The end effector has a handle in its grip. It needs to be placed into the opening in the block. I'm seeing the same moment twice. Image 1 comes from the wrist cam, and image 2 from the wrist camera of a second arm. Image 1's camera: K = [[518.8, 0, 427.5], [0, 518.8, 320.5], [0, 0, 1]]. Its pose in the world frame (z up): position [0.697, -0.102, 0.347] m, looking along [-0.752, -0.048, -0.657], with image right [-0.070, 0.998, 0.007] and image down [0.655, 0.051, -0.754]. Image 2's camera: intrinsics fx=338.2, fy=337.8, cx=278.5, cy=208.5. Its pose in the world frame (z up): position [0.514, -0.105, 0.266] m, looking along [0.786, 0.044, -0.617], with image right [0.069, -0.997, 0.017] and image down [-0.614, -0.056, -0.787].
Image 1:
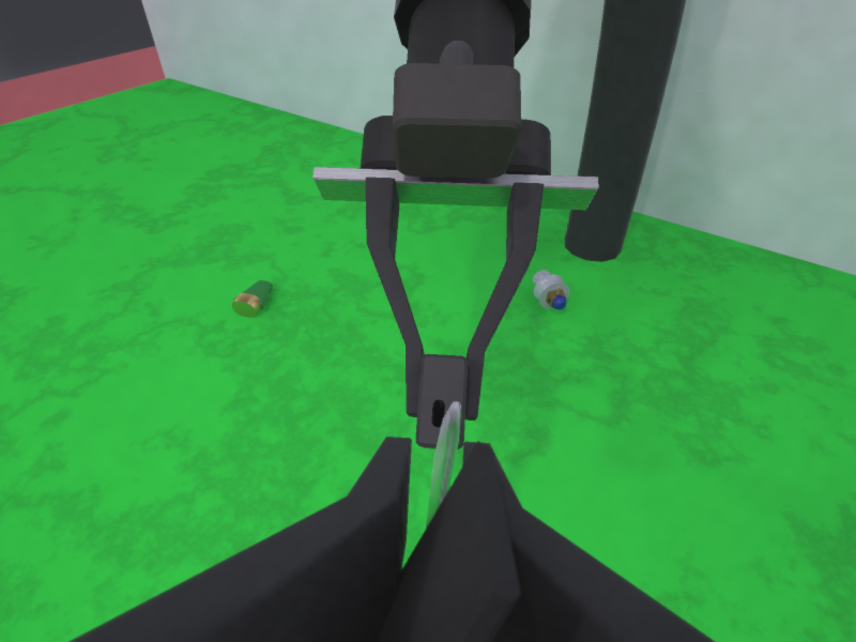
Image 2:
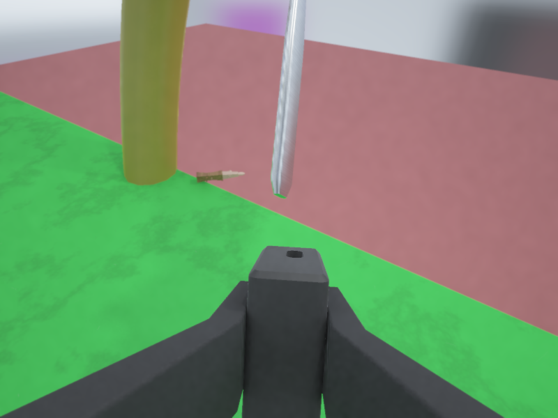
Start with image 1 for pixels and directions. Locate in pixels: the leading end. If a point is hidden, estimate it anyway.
(452, 411)

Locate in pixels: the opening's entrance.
(438, 413)

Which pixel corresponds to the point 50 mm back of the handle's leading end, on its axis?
(446, 451)

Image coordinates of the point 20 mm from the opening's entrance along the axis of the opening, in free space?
(437, 408)

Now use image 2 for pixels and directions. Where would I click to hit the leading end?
(280, 196)

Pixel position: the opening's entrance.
(294, 254)

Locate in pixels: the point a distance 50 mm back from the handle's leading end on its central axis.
(295, 33)

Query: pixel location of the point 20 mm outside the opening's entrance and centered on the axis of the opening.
(298, 179)

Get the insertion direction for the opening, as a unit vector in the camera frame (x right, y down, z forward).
[-0.05, 1.00, 0.06]

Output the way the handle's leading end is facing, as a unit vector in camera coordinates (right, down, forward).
[-0.09, 0.98, -0.20]

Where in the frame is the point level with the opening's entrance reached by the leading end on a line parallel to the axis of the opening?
(277, 252)

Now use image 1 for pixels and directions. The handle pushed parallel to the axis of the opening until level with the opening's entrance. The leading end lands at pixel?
(451, 414)

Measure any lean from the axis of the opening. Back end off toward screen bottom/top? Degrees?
Toward screen bottom, 15°

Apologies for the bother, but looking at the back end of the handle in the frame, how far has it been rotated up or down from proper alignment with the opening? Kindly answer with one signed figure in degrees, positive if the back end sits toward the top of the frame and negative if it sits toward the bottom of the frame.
-15°

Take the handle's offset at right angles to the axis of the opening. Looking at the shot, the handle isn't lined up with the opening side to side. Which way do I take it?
Left

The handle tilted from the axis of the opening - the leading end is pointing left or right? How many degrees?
Right, 2 degrees

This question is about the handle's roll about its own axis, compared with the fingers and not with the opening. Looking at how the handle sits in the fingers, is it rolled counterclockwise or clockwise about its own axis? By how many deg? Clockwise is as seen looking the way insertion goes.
Clockwise, 27 degrees

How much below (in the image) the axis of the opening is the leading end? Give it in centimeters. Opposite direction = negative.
0.1

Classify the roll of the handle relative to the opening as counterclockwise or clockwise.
Clockwise

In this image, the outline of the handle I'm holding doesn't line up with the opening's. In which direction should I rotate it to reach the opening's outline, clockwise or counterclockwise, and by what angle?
Counterclockwise, 27°.

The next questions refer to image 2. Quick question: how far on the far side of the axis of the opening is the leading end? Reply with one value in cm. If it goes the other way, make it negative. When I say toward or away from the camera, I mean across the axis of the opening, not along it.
0.0

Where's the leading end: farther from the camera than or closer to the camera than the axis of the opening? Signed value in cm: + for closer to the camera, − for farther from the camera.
0.0
